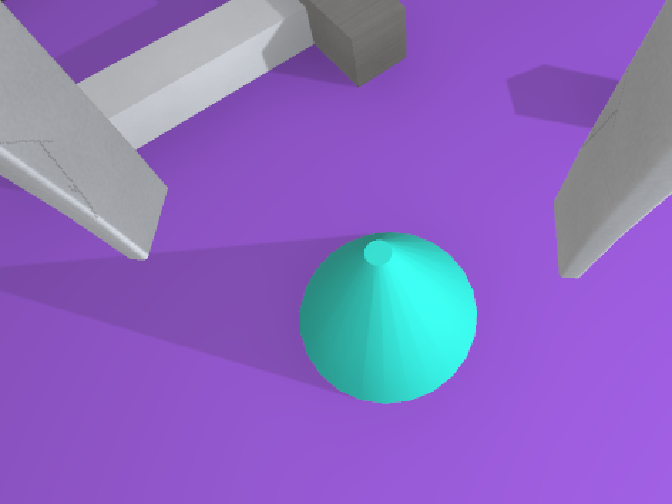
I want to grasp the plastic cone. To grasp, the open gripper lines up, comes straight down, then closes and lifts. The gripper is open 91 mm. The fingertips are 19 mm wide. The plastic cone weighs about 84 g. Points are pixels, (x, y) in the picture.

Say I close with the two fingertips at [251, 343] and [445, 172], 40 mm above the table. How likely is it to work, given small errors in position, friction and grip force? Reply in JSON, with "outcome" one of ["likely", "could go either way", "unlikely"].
{"outcome": "could go either way"}
